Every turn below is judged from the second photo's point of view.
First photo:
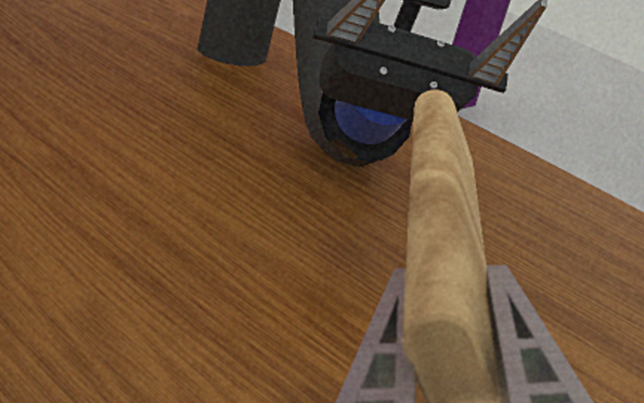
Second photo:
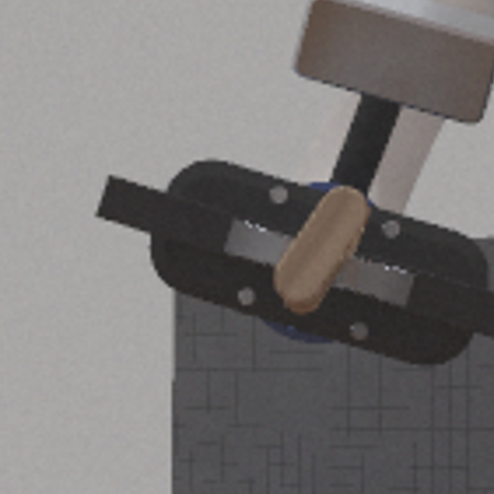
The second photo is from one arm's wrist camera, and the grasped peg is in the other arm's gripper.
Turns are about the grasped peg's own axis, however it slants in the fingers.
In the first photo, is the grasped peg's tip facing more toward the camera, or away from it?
Away
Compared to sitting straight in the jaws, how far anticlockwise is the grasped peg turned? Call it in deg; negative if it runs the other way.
-17
